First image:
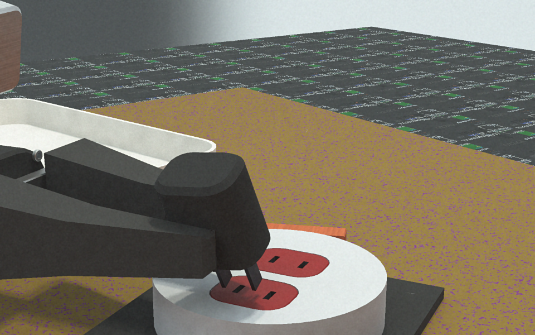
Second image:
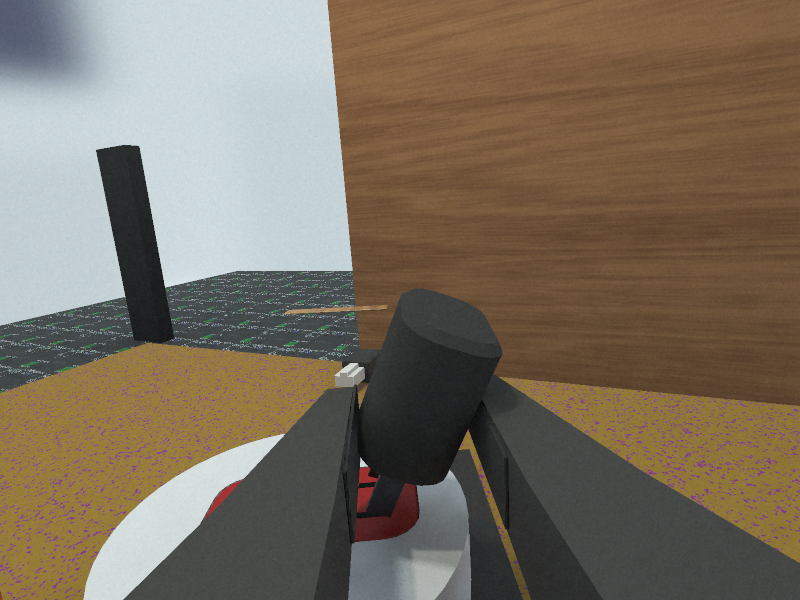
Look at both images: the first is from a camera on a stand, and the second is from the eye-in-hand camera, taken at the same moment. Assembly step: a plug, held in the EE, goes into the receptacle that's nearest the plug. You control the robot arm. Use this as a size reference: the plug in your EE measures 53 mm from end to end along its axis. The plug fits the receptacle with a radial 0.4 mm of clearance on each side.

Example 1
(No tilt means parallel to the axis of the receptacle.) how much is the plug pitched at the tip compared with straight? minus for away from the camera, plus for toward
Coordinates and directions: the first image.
-18°
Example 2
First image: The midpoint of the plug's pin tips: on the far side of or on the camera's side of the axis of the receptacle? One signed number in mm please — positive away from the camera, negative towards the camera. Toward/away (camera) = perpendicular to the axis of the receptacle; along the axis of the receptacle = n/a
-0.4
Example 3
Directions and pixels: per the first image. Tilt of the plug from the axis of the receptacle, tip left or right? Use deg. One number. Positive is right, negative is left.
16
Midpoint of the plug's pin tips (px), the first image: (242, 283)
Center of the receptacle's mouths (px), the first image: (254, 292)
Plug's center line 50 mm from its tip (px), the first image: (200, 176)
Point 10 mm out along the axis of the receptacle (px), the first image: (254, 267)
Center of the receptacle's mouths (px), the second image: (370, 498)
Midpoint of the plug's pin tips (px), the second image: (378, 494)
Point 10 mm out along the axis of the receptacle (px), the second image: (367, 465)
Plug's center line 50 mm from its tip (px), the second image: (446, 326)
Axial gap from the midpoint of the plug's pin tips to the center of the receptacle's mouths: 3.5 mm
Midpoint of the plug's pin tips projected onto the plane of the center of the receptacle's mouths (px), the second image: (379, 506)
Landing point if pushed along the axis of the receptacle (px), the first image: (242, 292)
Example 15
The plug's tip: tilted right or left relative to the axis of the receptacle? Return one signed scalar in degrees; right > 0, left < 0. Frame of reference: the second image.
-22
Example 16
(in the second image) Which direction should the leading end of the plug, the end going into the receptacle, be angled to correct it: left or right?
right
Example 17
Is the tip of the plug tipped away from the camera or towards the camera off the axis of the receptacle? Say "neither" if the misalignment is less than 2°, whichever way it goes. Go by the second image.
Away
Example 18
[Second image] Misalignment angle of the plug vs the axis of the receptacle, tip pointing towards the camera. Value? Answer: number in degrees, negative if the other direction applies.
-9
